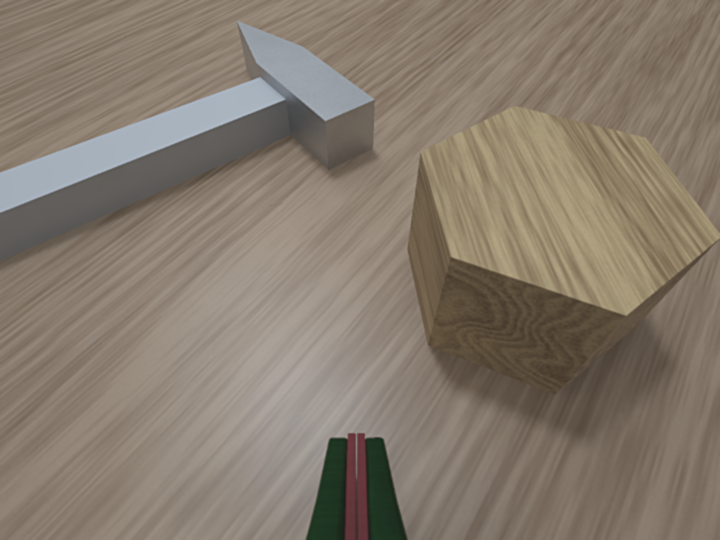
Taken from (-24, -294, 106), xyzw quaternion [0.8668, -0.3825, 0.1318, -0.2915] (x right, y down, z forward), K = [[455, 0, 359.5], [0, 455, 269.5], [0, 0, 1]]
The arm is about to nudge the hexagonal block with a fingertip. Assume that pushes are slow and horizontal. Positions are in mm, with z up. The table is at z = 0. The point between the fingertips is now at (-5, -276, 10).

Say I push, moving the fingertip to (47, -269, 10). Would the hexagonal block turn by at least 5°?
Yes.

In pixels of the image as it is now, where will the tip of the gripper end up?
(472, 284)

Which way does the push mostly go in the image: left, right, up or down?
up
